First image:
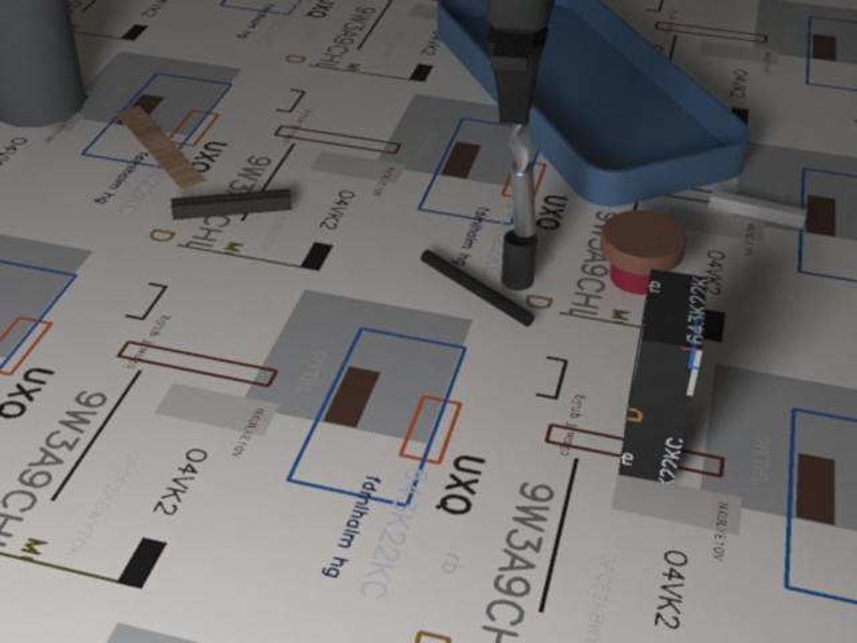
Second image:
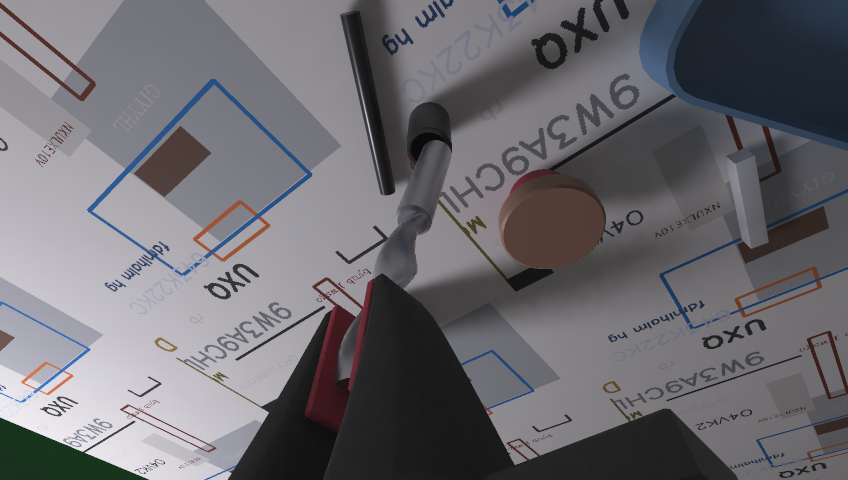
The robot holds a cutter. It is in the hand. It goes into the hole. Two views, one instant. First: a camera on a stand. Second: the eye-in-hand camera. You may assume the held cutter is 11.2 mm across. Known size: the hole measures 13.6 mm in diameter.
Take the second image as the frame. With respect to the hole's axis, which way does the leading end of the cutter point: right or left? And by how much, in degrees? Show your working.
Leading end at (437, 152)
50 mm back along its center line: (408, 234)
If it were straight, that would be at (438, 229)
The difference has a component of 30.5 px left
At about 3.55 px/mm, that's 30.5 / 3.55 = 8.6 mm
Its tail end leans asin(8.6 / 50) = 10° that way, so its leading end points right
=> 10 deg right
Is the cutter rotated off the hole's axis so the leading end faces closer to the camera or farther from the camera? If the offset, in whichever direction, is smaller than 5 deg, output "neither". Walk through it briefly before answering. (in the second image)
Leading end at (437, 152)
50 mm back along its center line: (408, 234)
If it were straight, that would be at (438, 229)
The difference has a component of 6.6 px farther from the camera
At about 2.89 px/mm, that's 6.6 / 2.89 = 2.3 mm
Its tail end leans asin(2.3 / 50) = 3° that way, so its leading end points closer to the camera
=> neither
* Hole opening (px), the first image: (520, 237)
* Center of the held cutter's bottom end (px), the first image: (525, 231)
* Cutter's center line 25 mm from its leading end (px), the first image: (523, 195)
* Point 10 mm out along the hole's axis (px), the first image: (521, 221)
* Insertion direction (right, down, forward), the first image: [-0.01, 0.76, 0.65]
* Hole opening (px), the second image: (428, 150)
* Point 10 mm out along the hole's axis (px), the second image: (428, 161)
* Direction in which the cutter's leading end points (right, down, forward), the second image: [0.19, -0.62, 0.76]
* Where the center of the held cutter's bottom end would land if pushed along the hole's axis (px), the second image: (437, 149)
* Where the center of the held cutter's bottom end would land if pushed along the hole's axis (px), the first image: (524, 235)
